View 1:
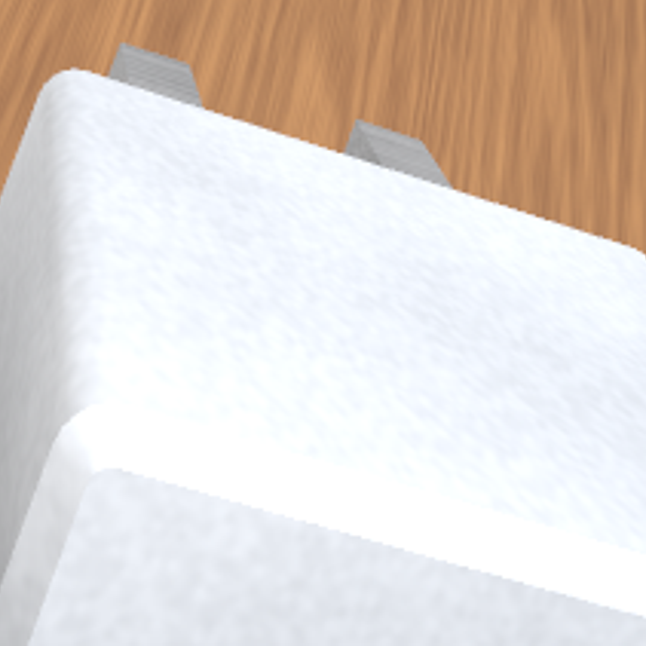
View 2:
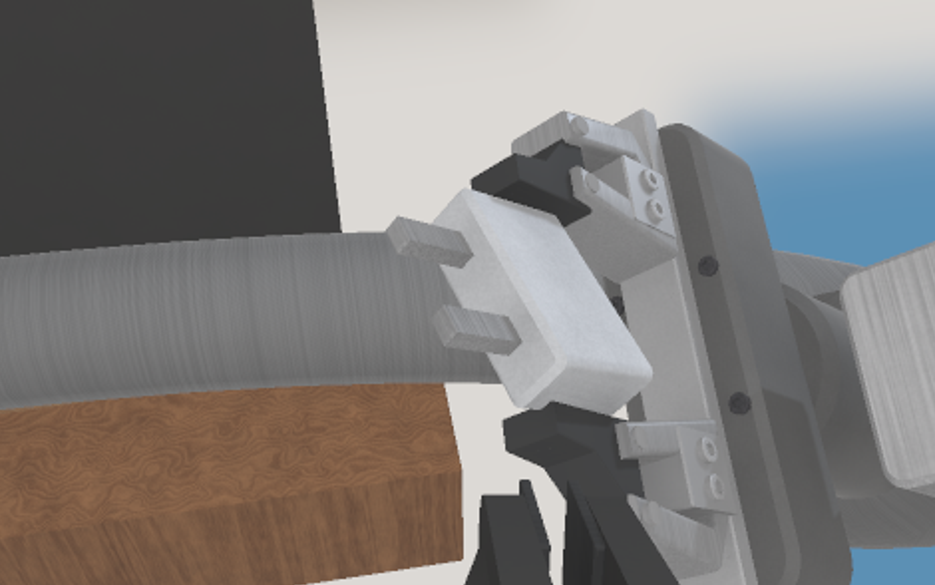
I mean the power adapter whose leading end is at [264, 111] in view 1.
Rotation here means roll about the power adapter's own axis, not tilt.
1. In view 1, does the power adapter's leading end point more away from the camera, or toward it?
away

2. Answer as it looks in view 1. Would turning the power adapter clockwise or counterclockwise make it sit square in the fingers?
counterclockwise

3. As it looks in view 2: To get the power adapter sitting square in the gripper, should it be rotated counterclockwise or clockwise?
clockwise
